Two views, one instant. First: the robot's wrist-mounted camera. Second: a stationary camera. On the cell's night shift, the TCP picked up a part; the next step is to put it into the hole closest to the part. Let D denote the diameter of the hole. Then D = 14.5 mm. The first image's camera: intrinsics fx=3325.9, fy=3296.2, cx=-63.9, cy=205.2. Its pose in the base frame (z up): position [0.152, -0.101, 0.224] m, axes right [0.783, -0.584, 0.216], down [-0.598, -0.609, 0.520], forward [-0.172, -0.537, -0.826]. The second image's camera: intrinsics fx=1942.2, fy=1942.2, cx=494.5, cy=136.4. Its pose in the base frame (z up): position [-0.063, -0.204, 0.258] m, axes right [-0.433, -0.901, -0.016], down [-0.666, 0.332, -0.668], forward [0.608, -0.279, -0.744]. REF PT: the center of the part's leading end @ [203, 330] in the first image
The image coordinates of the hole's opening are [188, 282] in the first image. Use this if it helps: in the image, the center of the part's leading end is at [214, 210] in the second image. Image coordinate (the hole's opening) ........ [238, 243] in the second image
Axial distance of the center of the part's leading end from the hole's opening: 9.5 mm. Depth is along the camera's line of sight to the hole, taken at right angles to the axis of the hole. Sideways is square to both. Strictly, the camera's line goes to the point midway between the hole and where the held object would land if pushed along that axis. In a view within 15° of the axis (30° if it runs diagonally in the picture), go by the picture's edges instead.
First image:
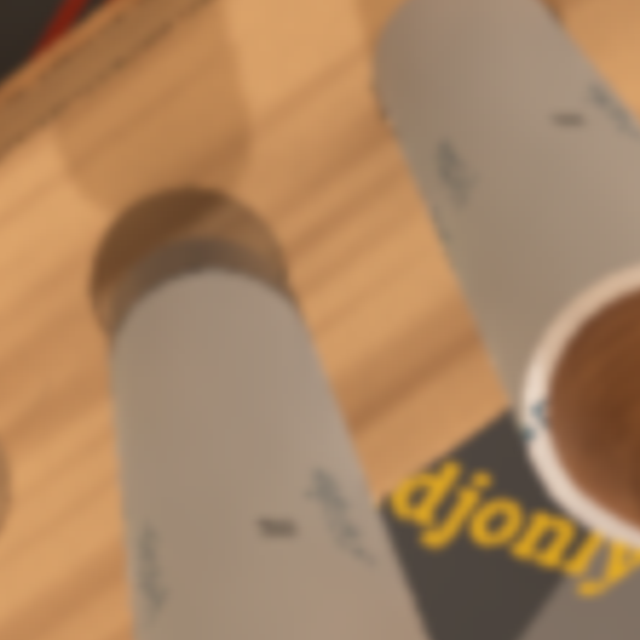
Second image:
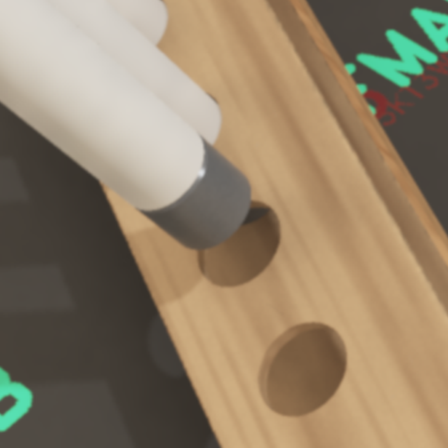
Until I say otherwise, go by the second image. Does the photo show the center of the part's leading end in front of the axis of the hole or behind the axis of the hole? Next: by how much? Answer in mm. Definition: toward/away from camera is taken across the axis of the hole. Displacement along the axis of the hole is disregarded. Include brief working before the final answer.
The second image: leading end at [214, 210], hole at [238, 243]
The first image: leading end at [203, 330], hole at [188, 282]
Let g be the gap along the axis, d the offset away from the second image's camera, and s the offset downward in the second image
s ≈ -1.4 mm
In the second image it looks 5.8 mm out along the axis: 0.65 g + 0.76 d = 5.8
In the first image it looks 3.5 mm out along the axis: 0.23 g - 0.75 d - 0.62 s = 3.5
Solving: g = 9.6 mm, d = -0.6 mm
Final answer: in front, 0.6 mm
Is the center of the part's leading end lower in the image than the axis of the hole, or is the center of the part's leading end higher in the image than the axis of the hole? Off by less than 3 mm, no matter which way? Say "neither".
neither
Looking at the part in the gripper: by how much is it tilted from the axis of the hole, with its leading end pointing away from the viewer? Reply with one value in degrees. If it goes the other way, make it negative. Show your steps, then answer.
If it were straight, the part would be seen about 42° from end-on
It's seen about 45° from end-on
Its back end leans 45 - 42 = 3° away from the viewer, so its leading end points toward the viewer
Final answer: -3
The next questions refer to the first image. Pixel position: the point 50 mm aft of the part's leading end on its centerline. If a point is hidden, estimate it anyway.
[247, 516]
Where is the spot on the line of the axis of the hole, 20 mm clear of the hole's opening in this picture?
[194, 351]
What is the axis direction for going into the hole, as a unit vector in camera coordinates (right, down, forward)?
[0.05, -0.21, 0.98]
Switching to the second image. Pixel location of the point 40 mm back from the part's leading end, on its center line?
[50, 73]
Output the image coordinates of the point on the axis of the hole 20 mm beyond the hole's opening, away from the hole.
[168, 184]
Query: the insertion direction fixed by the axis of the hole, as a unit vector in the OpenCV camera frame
[0.40, 0.46, 0.79]
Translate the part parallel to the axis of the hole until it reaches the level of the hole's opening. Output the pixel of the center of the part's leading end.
[246, 237]
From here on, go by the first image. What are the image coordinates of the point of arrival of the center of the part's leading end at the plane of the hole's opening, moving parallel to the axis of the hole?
[200, 298]
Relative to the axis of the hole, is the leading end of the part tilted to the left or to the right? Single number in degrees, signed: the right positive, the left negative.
-1
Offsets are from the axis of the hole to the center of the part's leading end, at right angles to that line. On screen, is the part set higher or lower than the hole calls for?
lower
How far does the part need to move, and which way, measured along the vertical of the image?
1.2 mm toward the top
